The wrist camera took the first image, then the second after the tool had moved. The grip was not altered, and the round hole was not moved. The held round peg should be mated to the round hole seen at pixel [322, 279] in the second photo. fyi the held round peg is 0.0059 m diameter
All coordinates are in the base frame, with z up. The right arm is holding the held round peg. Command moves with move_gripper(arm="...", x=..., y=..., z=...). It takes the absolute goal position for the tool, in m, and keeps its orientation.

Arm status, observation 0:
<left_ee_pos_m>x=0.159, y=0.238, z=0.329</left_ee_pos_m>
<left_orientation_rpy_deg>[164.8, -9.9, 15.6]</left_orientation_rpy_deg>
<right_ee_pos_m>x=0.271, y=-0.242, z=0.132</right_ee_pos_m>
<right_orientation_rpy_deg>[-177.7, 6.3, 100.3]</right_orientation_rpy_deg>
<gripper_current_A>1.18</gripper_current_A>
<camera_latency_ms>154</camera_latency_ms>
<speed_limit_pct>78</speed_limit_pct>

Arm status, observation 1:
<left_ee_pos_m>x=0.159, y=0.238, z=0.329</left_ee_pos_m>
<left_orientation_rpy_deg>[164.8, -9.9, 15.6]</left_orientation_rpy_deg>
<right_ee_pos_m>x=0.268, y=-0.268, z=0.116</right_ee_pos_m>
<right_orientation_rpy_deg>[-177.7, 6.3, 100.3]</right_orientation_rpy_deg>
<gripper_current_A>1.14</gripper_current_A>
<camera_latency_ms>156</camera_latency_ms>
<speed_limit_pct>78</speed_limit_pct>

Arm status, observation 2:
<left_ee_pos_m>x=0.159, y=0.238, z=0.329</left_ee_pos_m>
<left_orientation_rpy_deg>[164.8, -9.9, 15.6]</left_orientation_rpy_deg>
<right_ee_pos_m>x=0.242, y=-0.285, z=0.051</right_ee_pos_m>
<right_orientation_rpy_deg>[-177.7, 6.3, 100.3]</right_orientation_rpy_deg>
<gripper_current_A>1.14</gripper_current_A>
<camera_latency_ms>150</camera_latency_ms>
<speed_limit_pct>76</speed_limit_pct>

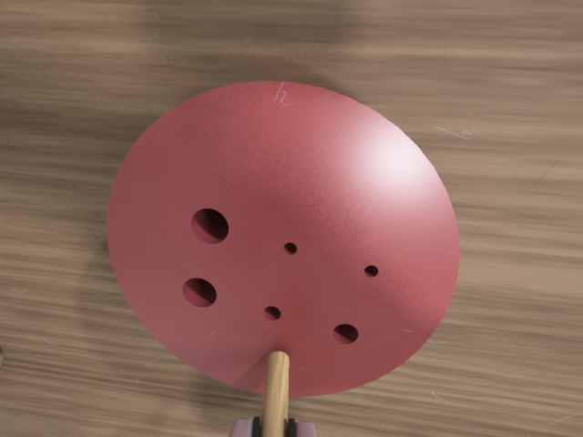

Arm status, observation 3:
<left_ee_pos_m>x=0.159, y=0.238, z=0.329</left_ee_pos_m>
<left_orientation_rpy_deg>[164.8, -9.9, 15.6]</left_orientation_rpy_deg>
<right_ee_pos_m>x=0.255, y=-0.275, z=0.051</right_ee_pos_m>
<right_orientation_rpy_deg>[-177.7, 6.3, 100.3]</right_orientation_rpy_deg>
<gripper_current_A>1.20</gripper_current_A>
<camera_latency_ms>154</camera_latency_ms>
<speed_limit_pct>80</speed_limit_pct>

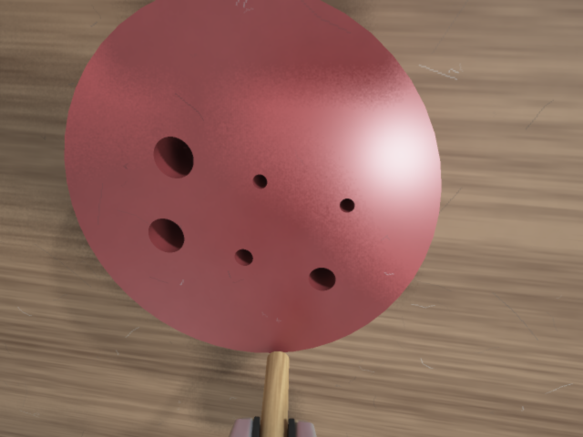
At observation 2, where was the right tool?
x=0.242, y=-0.285, z=0.051
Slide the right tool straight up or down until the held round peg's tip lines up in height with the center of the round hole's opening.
move_gripper(arm="right", x=0.255, y=-0.275, z=0.050)
